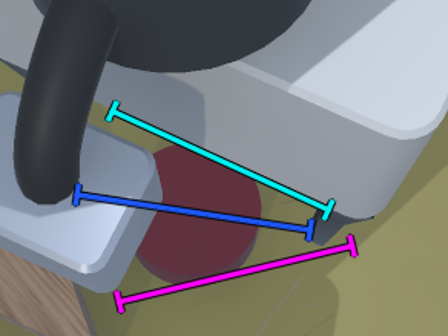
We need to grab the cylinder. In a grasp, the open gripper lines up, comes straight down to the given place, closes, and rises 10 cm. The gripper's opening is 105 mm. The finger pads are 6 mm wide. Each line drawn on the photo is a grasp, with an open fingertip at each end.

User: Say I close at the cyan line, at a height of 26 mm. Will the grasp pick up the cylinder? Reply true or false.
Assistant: false
